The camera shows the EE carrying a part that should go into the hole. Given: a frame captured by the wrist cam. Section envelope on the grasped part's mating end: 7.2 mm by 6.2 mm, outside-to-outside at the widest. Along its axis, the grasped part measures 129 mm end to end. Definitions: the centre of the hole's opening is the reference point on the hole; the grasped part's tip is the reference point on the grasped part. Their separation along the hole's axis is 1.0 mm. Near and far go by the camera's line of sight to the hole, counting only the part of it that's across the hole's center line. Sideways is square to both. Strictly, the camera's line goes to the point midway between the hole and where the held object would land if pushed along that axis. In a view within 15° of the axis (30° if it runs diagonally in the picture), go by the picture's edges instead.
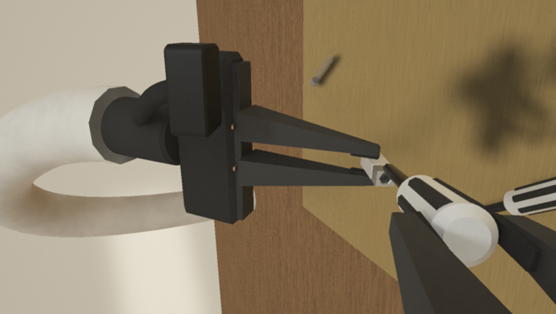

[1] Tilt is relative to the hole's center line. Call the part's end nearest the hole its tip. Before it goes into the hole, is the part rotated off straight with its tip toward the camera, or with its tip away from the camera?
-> It's rotated with its tip away from the camera.
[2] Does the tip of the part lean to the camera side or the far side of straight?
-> It leans to the far side, by 18°.
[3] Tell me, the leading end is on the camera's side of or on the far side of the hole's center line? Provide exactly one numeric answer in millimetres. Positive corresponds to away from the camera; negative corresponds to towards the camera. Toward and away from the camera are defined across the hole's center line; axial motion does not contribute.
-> -5.5
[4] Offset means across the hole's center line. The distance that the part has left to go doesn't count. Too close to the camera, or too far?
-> Too close.
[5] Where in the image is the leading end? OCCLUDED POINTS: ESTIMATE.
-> [388, 168]
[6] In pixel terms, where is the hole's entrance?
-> [385, 178]
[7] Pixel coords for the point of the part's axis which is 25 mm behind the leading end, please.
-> [395, 175]
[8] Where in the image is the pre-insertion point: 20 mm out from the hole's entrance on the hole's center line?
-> [397, 193]
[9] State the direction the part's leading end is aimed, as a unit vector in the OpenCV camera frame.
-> [0.13, -0.11, 0.99]
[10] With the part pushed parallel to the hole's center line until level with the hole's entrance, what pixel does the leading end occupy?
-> [387, 167]
